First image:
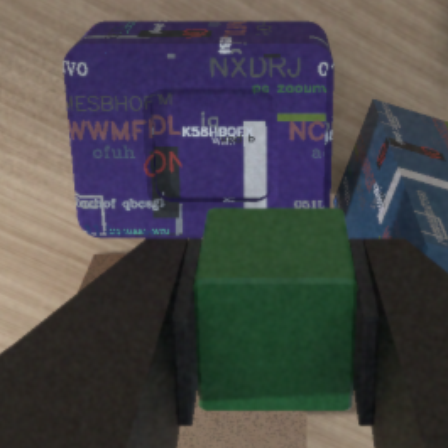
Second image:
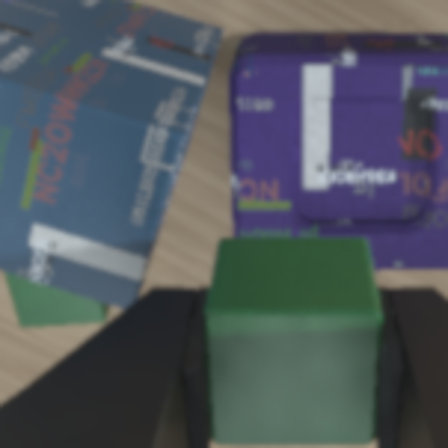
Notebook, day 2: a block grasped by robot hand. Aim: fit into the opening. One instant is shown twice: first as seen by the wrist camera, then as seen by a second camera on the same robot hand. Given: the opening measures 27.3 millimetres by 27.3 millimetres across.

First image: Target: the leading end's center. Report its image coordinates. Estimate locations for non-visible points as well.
[275, 266]
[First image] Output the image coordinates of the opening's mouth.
[211, 151]
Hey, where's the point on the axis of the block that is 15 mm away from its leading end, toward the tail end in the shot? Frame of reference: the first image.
[275, 321]
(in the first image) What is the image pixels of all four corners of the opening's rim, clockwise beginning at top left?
[148, 95], [271, 95], [271, 205], [155, 205]
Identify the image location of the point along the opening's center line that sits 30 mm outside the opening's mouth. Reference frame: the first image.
[199, 212]
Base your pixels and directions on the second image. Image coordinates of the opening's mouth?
[364, 167]
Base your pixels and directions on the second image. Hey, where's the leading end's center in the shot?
[293, 300]
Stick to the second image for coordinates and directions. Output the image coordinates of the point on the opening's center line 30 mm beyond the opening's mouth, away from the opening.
[377, 229]
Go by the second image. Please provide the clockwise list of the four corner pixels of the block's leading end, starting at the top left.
[221, 238], [365, 238], [360, 357], [226, 357]
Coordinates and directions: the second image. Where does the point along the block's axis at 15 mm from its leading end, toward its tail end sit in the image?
[293, 356]
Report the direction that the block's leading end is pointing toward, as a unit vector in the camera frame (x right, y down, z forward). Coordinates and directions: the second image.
[0.00, -0.33, 0.95]
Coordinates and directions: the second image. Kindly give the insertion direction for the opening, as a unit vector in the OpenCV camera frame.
[0.00, -0.33, 0.95]
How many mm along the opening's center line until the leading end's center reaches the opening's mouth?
51.8 mm
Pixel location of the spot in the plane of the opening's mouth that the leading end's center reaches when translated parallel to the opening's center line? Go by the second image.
[293, 174]
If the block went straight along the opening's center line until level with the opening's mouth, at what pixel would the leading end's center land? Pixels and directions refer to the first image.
[275, 146]
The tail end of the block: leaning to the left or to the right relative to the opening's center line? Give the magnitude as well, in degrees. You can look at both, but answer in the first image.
0 deg
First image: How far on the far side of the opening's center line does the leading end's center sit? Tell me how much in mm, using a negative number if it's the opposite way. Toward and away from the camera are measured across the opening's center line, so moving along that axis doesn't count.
-3.0
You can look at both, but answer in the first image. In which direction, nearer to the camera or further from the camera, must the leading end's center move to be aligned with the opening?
Further
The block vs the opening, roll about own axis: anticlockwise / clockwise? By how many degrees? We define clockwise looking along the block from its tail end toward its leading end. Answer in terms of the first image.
0 deg
